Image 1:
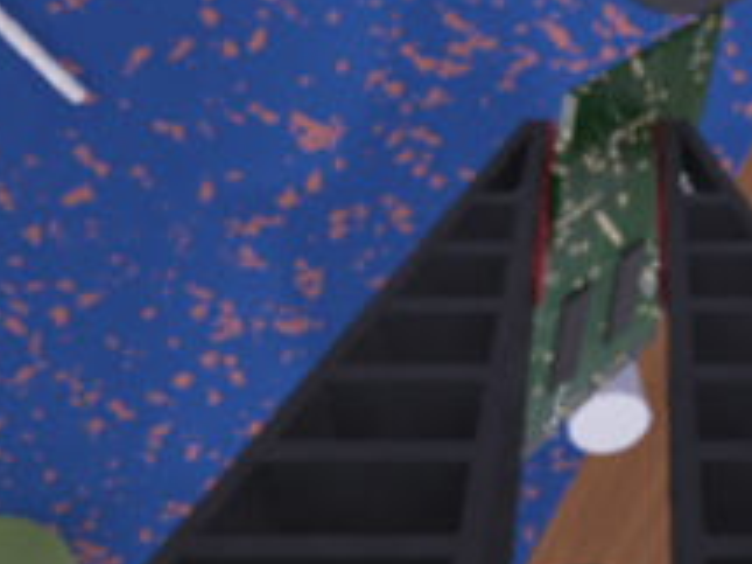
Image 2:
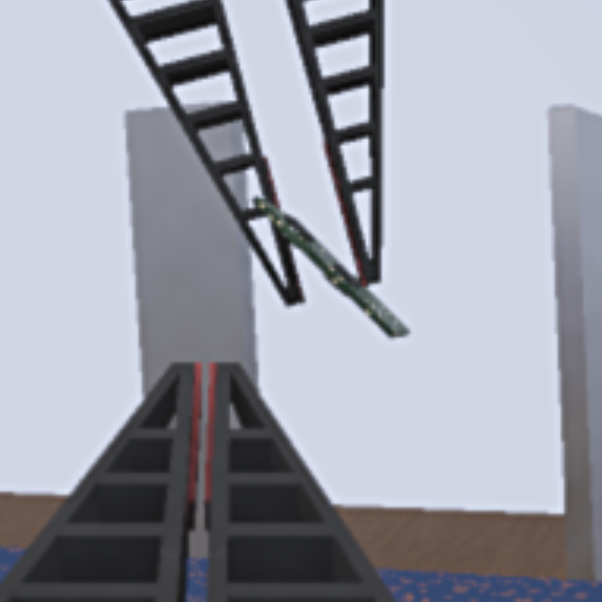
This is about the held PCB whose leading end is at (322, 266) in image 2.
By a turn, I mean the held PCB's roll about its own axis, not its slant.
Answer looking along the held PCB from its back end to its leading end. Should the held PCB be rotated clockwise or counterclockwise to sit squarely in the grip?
counterclockwise
